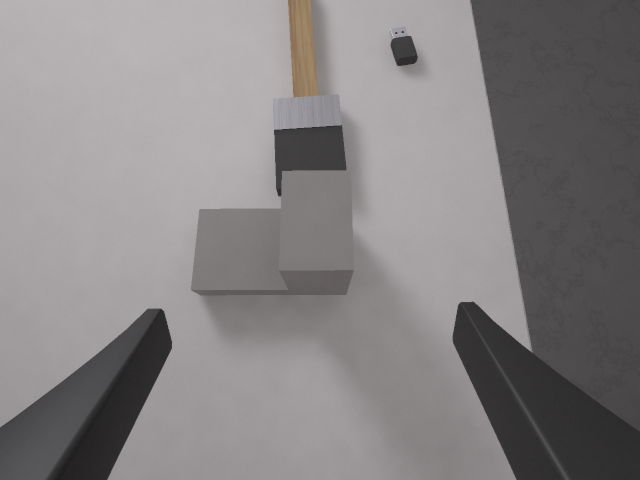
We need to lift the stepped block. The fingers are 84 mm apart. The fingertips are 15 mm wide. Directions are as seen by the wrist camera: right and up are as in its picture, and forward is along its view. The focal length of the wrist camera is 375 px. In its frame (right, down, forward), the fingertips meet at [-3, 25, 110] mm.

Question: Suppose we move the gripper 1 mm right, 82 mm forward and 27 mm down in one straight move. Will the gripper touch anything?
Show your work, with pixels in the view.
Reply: Path of the gripper's tip: [311, 324] to [317, 340]
Height above the table: 125 mm to 39 mm
Nothing is in the way.
Answer: No
